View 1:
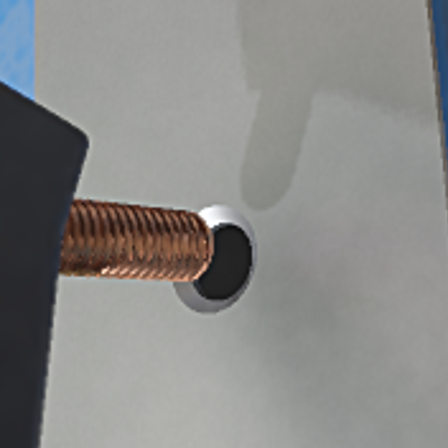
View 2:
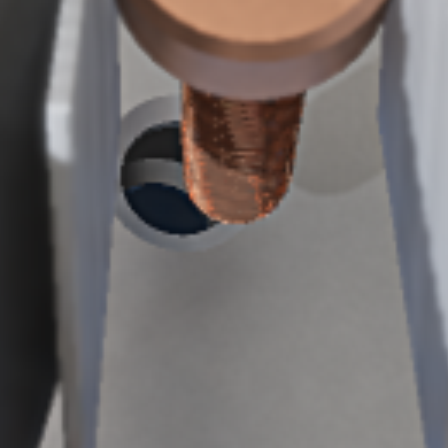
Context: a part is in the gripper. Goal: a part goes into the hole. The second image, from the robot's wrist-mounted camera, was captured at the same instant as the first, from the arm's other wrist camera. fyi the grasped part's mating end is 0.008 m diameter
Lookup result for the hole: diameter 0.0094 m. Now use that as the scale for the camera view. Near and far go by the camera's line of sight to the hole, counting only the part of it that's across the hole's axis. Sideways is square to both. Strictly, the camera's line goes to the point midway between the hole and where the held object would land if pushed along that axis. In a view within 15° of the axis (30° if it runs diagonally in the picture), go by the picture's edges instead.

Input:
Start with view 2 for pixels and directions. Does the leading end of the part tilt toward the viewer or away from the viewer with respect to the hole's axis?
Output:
away
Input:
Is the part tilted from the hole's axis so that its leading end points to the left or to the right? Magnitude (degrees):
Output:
6° right
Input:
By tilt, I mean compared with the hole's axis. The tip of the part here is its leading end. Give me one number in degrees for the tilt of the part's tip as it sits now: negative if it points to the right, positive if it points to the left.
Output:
-6°
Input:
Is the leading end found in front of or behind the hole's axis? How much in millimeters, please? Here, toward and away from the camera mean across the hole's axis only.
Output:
2 mm in front
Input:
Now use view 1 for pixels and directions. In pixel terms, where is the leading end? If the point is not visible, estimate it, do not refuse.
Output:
(188, 246)
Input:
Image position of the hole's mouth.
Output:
(213, 259)
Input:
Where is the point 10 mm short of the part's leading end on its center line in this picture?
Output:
(122, 241)
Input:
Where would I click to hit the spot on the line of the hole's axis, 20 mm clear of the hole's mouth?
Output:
(97, 224)
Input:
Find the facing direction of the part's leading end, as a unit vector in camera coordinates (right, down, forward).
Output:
[0.61, 0.14, 0.78]
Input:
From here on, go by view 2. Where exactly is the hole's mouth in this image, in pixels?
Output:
(182, 171)
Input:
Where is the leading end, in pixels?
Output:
(237, 173)
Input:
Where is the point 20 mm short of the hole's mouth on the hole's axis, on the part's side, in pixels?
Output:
(221, 79)
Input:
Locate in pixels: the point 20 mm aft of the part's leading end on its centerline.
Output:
(243, 86)
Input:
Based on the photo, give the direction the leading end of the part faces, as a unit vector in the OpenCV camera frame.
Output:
[-0.01, 0.35, 0.94]
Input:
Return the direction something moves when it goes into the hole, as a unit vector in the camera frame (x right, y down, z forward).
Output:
[-0.15, 0.39, 0.91]
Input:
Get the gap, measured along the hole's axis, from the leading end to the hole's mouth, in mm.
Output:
10
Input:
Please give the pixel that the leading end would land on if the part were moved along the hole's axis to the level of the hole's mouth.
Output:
(217, 212)
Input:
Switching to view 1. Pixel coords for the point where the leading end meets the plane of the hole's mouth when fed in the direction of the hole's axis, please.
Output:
(241, 262)
